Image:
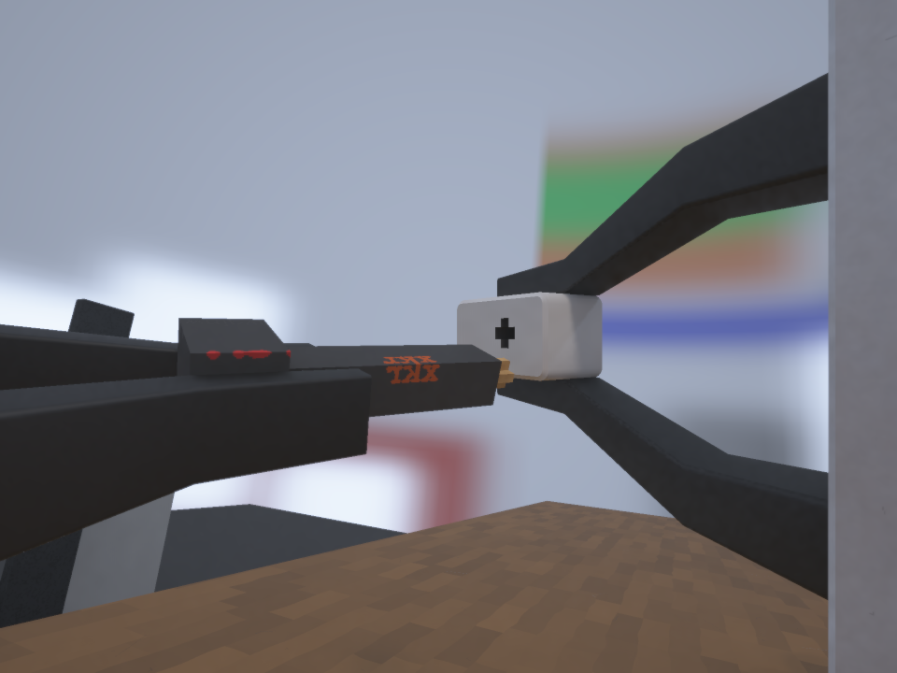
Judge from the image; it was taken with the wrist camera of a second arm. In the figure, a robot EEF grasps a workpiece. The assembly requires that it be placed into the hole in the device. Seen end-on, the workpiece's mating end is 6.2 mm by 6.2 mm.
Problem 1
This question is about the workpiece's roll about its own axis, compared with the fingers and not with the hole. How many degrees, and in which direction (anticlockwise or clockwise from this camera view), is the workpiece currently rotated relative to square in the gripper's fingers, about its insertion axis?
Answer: 9°, clockwise
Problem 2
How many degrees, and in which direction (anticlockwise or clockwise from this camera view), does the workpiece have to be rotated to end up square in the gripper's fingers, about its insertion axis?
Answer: 9°, anticlockwise
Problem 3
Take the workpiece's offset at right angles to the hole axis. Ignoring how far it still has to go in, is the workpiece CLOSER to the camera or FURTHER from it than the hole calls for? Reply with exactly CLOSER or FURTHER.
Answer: CLOSER
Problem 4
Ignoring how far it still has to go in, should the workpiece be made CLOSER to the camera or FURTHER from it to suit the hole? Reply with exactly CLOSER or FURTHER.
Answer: FURTHER
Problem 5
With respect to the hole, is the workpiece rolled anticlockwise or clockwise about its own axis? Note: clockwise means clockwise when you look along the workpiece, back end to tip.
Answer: clockwise
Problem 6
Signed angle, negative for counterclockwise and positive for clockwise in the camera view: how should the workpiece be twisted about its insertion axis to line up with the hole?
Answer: -17°
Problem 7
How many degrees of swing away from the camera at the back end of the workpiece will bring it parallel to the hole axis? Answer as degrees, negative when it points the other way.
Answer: 0
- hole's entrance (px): [504, 333]
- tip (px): [505, 372]
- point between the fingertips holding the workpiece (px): [333, 391]
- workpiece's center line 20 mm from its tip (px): [425, 376]
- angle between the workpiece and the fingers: 0°
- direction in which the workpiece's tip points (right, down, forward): [0.84, 0.00, 0.55]
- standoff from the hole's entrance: 5.4 mm
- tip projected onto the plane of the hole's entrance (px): [523, 371]
